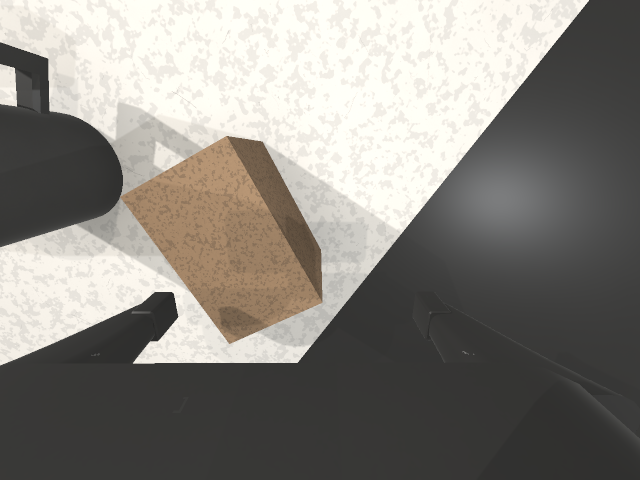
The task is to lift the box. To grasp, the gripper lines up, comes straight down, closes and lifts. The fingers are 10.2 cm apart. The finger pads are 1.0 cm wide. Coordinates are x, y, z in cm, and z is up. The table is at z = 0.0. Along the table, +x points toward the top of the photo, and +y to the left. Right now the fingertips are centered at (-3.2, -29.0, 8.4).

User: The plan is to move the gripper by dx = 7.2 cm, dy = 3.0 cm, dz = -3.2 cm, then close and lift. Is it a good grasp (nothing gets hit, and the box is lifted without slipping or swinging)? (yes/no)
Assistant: no

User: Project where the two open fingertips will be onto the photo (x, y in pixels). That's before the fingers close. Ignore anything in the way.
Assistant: (120, 129) and (342, 130)

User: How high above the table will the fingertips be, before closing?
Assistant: 5.2 cm
